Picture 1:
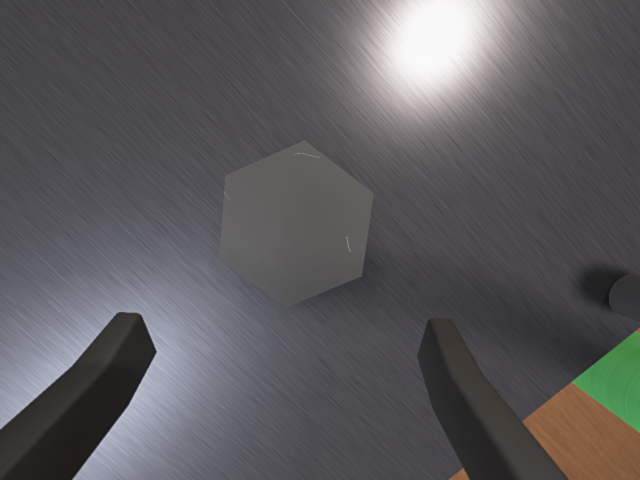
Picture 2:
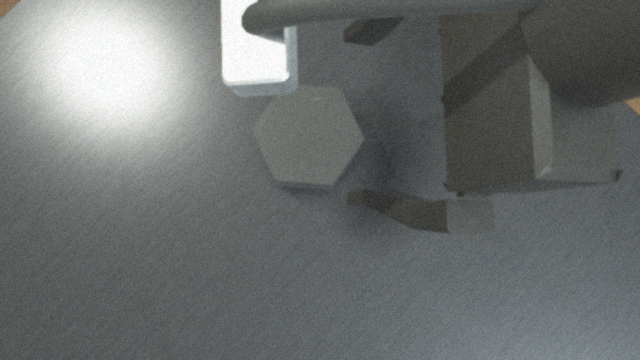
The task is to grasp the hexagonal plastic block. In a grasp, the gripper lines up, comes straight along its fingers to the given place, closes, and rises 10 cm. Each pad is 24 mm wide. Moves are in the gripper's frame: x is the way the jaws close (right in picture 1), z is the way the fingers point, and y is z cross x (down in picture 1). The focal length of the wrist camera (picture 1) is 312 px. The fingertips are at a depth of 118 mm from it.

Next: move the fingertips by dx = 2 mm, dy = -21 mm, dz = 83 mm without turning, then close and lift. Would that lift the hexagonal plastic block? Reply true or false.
true

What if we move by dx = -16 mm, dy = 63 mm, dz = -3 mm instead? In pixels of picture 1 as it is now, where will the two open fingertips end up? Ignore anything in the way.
(150, 427) and (364, 430)
